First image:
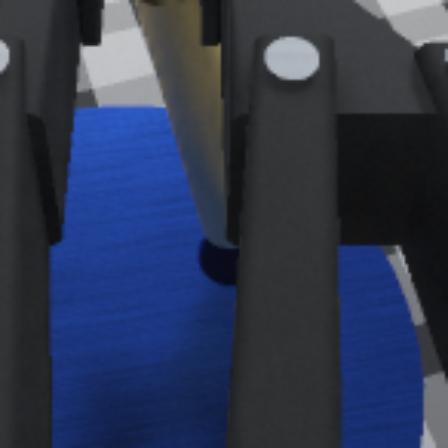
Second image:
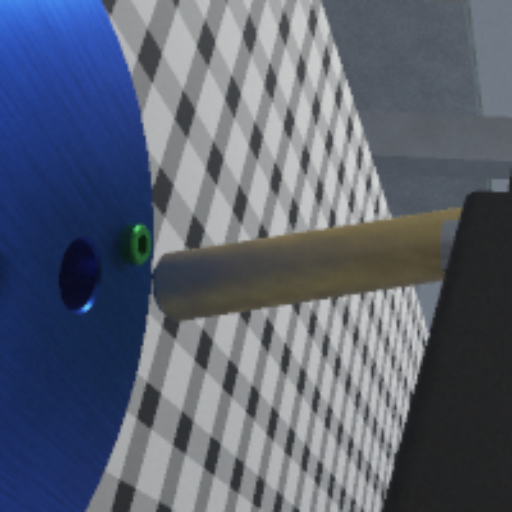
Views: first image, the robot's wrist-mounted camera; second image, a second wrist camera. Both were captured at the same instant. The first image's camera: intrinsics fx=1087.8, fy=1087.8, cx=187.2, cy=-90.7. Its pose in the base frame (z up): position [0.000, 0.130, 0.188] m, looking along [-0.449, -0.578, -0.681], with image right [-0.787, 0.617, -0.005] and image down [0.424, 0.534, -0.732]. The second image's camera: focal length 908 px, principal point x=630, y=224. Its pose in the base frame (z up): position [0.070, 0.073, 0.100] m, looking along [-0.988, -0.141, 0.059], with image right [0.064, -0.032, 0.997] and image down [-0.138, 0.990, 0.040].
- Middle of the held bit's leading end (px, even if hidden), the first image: x=234, y=223
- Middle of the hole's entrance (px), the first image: x=231, y=255
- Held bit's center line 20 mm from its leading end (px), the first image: x=210, y=135
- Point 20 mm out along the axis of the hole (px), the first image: x=234, y=183
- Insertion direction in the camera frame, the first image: [0.01, 0.73, 0.68]
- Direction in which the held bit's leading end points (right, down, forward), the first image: [0.19, 0.78, 0.60]
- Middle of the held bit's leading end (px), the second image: x=167, y=288
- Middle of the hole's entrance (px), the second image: x=81, y=275
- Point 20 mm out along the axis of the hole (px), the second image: x=230, y=280
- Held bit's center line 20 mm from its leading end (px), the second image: x=311, y=265
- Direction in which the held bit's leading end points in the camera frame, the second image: [-0.99, 0.15, 0.00]
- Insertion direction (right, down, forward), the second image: [-1.00, -0.04, -0.06]
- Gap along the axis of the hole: 12.0 mm
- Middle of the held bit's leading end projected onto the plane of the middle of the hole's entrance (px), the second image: x=76, y=285
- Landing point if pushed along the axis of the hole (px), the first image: x=232, y=265
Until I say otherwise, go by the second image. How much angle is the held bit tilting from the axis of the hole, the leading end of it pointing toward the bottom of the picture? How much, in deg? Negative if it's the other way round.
+11
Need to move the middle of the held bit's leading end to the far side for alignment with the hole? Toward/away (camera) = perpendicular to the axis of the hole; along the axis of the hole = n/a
Yes
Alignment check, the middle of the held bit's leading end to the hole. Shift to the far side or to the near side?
Far side
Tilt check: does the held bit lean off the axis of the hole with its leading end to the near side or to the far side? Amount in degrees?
4° to the far side
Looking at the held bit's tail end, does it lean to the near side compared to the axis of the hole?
Yes
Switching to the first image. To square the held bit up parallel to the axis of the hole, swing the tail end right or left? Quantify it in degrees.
11° right
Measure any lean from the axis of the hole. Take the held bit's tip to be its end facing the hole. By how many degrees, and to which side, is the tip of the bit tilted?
11° to the right
